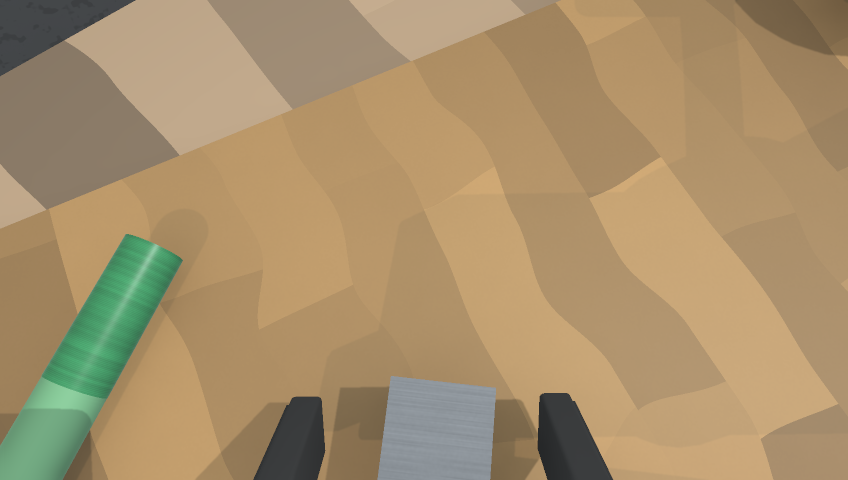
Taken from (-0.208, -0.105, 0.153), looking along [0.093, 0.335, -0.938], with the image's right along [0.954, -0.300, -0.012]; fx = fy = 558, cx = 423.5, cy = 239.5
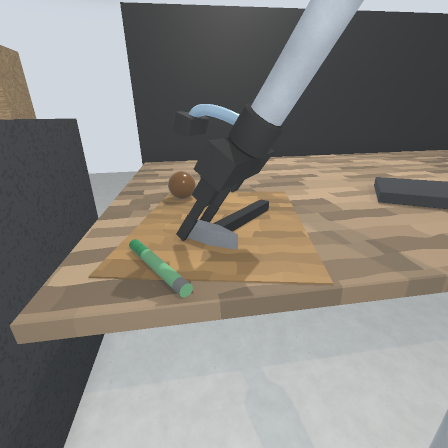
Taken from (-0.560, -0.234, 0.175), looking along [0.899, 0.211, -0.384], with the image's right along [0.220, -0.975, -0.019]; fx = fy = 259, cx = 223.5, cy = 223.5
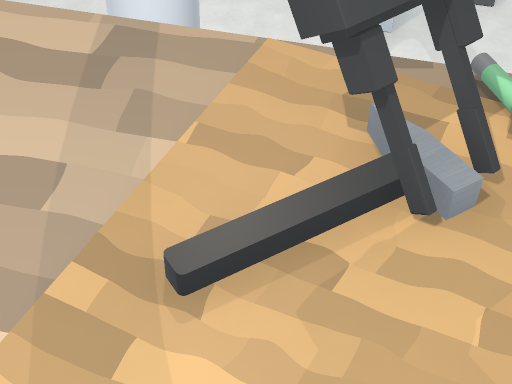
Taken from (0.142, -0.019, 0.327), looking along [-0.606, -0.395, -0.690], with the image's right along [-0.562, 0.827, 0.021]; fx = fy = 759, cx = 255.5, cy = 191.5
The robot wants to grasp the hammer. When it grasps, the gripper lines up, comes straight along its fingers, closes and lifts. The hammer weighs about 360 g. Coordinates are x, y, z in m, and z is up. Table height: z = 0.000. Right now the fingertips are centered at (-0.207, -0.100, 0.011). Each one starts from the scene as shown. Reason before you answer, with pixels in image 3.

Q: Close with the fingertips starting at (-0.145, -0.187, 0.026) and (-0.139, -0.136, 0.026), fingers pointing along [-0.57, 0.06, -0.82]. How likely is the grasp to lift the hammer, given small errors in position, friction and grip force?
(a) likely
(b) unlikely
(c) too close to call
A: Open fingertips: (282, 172) and (354, 213)
Their height above the table: 0.026 m
Way in: clear.
Between the pads: nothing. They close 0.006 m short of it.
Answer: b

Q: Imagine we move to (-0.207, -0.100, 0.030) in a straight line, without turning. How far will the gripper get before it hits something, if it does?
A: Path of the gripper's tip: (456, 191) to (463, 167)
Height above the table: 0.011 m to 0.030 m
Nothing is in the way.
Answer: All the way

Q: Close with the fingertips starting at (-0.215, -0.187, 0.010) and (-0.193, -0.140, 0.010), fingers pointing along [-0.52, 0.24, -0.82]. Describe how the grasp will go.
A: Open fingertips: (338, 133) and (388, 179)
Their height above the table: 0.010 m
Way in: a finger hits the hammer at (377, 183).
Answer: A finger hits the hammer on the way in.

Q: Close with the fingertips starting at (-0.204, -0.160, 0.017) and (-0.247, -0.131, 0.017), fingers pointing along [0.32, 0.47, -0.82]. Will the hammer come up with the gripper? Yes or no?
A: Open fingertips: (369, 148) and (440, 131)
Their height above the table: 0.017 m
Way in: clear.
The fingers overlap it by 0.013 m from their tips.
Width at the pads: 0.023 m
Once gripped, the pads press on it about 10° from head-on.
Weight: about 360 g
Center of mass: (411, 169)
The pads can hold that.
Answer: Yes

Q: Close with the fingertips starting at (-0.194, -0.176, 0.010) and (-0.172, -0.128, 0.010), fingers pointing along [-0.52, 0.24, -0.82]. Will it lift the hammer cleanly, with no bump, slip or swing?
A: Open fingertips: (338, 156) and (389, 206)
Their height above the table: 0.010 m
Way in: clear.
The fingers overlap it by 0.015 m from their tips.
Width at the pads: 0.022 m
Once gripped, the pads press on it head-on.
Weight: about 360 g
Center of mass: (411, 169)
The pads can hold that.
Answer: Yes.

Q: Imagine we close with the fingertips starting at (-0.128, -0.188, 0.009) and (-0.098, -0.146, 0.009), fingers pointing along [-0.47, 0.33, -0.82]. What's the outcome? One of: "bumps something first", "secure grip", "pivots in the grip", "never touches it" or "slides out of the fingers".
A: Open fingertips: (265, 208) and (299, 271)
Their height above the table: 0.009 m
Way in: clear.
The fingers overlap it by 0.015 m from their tips.
Width at the pads: 0.027 m
Once gripped, the pads press on it about 15° from head-on.
Weight: about 360 g
Center of mass: (411, 169)
That's more twist than the pads can resist.
Answer: pivots in the grip
